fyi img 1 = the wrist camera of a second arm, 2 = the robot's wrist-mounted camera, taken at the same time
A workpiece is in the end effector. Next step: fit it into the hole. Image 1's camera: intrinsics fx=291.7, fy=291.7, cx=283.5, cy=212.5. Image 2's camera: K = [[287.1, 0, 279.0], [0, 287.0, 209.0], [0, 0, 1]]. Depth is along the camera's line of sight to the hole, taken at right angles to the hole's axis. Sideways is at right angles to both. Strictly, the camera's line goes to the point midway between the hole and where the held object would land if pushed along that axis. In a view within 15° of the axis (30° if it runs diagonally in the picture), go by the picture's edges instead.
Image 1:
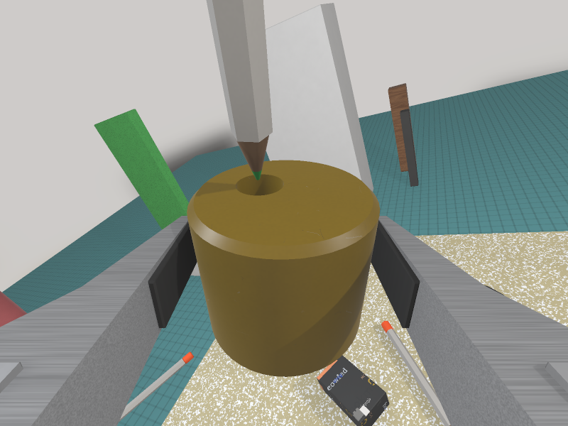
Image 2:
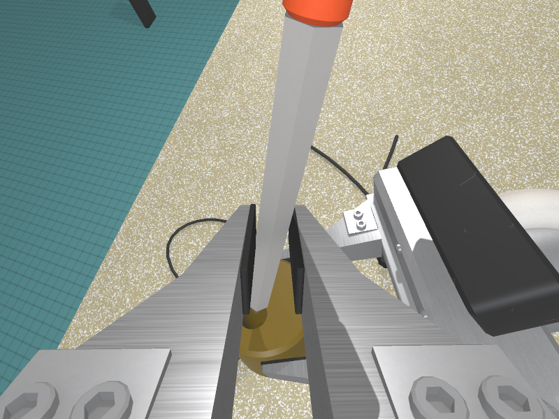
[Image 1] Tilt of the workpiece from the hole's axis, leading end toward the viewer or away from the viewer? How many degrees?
away, 15 deg
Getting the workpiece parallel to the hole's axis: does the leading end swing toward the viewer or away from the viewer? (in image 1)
toward
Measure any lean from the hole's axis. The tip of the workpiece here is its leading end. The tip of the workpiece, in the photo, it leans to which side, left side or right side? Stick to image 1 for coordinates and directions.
right
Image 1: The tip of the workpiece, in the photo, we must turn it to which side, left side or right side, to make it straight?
left
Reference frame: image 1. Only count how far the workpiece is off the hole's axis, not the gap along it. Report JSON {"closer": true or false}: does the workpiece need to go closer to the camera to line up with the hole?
{"closer": false}
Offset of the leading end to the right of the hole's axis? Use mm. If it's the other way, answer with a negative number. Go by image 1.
-0.4
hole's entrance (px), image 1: (259, 184)
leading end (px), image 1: (258, 178)
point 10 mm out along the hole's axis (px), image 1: (257, 151)
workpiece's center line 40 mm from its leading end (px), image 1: (235, 9)
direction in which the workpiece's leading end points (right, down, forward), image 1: [0.04, 0.68, 0.73]
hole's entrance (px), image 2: (253, 314)
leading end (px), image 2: (255, 312)
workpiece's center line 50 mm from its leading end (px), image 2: (266, 259)
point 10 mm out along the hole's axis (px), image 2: (248, 306)
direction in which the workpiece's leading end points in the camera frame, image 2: [-0.14, 0.64, 0.75]
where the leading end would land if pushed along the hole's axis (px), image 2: (256, 314)
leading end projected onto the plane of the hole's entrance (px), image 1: (258, 186)
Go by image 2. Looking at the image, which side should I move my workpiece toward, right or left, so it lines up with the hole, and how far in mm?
Left, 1.4 mm
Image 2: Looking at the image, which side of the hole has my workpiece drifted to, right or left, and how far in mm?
Right, 1.4 mm
